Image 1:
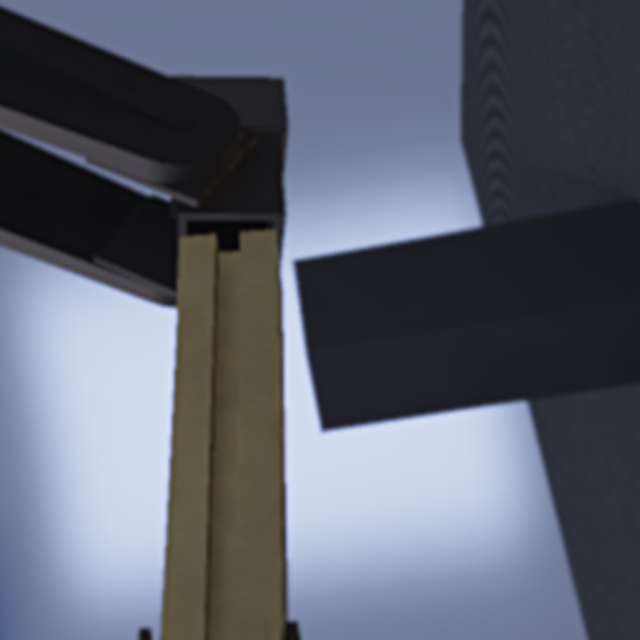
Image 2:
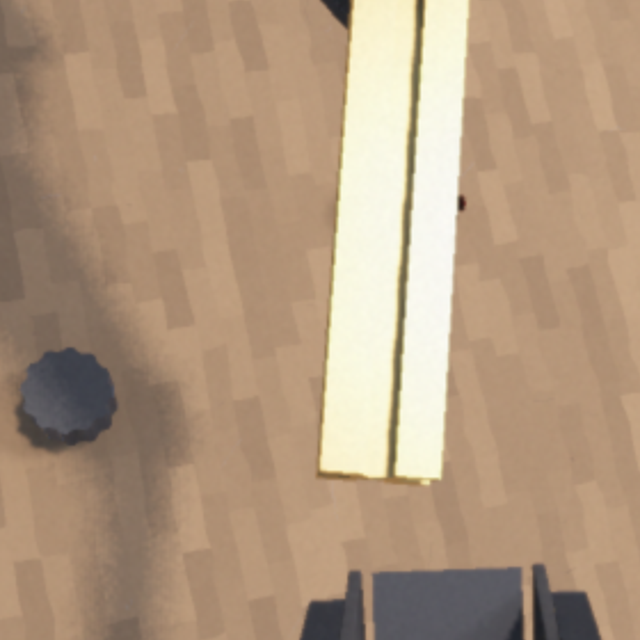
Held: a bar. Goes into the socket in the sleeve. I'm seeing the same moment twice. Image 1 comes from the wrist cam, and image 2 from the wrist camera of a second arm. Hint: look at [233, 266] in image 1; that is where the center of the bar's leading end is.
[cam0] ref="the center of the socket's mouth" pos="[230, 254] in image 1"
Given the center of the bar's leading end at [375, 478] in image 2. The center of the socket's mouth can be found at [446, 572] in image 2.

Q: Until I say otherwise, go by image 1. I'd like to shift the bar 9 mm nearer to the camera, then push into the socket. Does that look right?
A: Not yet. That move goes the wrong way. Tilt the bar's tail end 2.5 degrees to the right and 5.2 degrees nearer to the camera, pivoting on its leading end. Turn it 9.4 degrees clockwise, as seen from its tail end. Move the bar 9 mm further from the camera. Then push it straight in.
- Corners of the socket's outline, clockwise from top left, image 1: [186, 219], [278, 220], [271, 287], [186, 286]
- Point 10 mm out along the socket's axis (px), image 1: [232, 295]
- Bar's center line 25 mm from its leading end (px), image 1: [231, 393]
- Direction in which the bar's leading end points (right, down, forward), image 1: [0.02, -0.86, 0.51]
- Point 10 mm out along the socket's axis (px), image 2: [444, 495]
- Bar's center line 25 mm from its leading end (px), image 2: [387, 293]
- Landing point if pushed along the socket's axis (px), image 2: [377, 574]
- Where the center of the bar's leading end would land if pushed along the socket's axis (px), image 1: [231, 214]
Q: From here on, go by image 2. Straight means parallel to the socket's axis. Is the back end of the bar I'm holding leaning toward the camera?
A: Yes.
